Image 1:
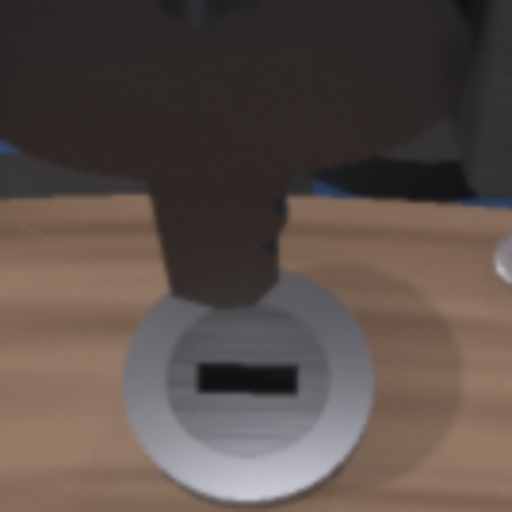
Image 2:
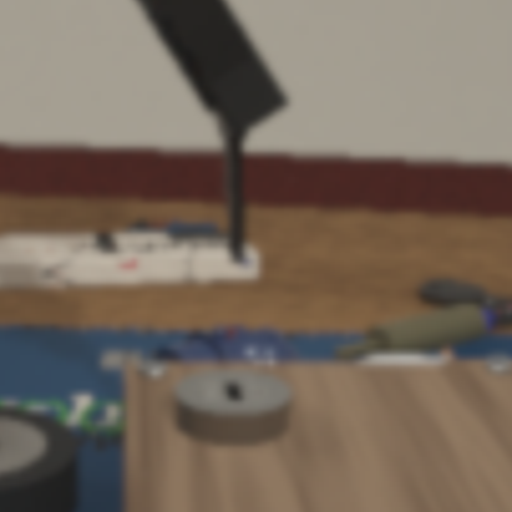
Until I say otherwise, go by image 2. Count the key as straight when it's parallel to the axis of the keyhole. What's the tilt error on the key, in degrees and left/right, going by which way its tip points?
4° right
